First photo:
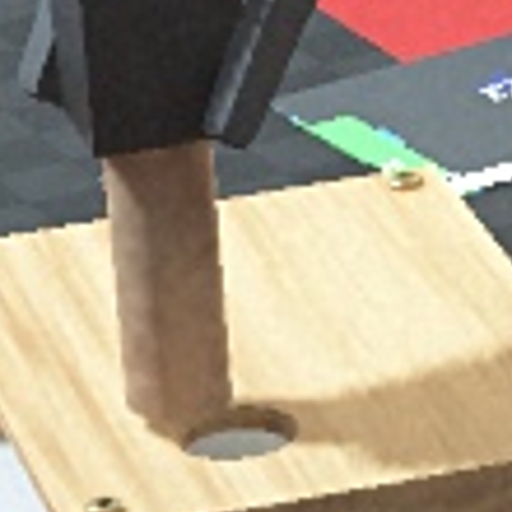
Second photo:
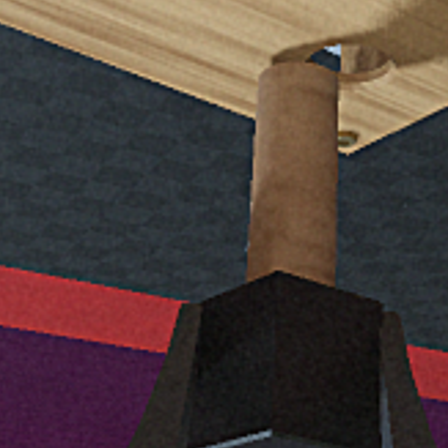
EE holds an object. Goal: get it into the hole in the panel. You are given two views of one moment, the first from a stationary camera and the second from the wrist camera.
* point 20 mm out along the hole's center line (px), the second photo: (349, 181)
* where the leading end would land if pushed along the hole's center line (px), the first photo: (180, 419)
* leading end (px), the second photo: (298, 81)
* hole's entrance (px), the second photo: (350, 68)
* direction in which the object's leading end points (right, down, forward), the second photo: [0.04, -0.82, 0.57]
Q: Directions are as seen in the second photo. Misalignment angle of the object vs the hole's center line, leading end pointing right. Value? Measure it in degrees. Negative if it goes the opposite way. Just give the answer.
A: 0
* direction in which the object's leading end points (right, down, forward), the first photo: [0.08, 0.89, 0.46]
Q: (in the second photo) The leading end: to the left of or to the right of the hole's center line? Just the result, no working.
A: left
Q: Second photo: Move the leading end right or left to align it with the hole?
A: right
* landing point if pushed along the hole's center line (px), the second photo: (299, 67)
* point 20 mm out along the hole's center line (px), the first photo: (223, 282)
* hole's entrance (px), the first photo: (235, 432)
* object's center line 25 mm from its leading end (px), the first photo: (162, 210)
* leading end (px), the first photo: (179, 399)
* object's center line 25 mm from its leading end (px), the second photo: (292, 226)
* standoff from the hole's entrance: 3 mm
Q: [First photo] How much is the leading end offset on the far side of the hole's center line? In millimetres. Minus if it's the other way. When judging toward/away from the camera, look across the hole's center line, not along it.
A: 5
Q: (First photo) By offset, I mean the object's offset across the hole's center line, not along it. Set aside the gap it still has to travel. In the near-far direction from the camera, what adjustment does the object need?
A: Move it nearer the camera.
